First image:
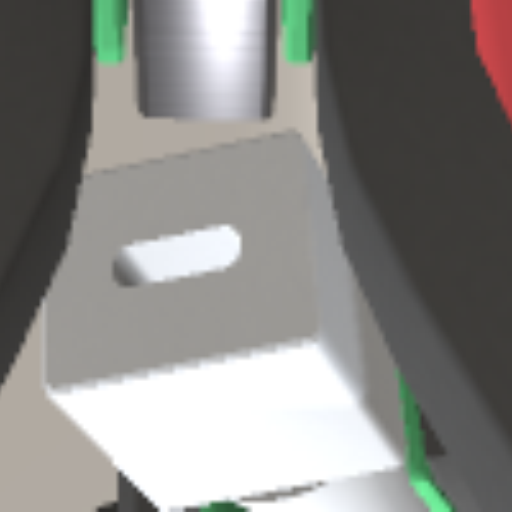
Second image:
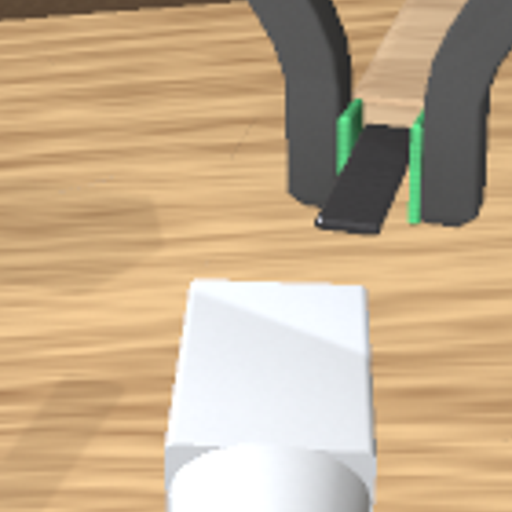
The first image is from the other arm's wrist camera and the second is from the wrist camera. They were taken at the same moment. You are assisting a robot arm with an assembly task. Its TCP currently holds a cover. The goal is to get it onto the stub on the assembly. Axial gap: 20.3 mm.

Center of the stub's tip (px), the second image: [345, 229]
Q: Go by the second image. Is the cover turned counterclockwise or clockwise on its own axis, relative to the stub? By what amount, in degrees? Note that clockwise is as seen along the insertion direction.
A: 5° clockwise
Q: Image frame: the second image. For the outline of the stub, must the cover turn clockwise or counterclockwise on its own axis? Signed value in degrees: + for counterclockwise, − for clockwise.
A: 5
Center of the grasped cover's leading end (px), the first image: [176, 256]
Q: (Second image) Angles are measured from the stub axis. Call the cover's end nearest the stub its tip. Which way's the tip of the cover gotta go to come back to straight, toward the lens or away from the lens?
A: Toward
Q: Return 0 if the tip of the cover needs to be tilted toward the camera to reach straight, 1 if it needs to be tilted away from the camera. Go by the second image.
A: 0
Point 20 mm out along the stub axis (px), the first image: [206, 245]
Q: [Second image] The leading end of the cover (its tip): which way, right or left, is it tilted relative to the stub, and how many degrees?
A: Left, 15°
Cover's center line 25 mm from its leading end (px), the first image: [275, 387]
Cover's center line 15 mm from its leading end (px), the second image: [272, 426]
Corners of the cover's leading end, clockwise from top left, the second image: [189, 277], [367, 283], [362, 374], [191, 367]
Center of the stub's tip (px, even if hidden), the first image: [205, 107]
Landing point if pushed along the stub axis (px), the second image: [329, 223]
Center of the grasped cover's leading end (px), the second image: [277, 326]
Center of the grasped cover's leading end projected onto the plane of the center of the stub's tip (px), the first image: [171, 116]
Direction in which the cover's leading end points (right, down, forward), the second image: [0.05, -0.43, 0.90]
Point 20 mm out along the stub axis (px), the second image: [296, 331]
